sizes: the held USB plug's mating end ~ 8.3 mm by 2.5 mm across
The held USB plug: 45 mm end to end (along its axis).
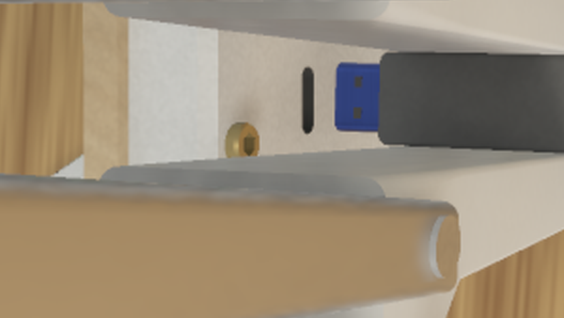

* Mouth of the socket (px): [307, 100]
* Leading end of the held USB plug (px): [339, 96]
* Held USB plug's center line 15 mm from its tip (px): [451, 100]
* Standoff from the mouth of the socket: 11.6 mm
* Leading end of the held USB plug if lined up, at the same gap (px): [388, 102]
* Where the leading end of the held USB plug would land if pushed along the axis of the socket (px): [252, 94]
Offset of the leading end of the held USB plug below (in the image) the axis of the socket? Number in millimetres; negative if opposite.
-0.6
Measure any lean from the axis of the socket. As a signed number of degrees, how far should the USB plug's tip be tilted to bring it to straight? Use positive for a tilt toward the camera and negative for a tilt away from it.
+5.3°
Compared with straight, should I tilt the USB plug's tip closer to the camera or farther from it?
Closer to the camera.
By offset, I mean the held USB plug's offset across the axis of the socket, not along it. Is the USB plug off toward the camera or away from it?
toward
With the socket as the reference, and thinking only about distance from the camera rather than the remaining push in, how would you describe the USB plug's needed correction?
Further from the camera
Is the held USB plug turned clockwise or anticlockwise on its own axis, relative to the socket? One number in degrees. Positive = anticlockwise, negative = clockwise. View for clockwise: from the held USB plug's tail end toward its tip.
-1.9
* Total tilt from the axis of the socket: 5.3 degrees
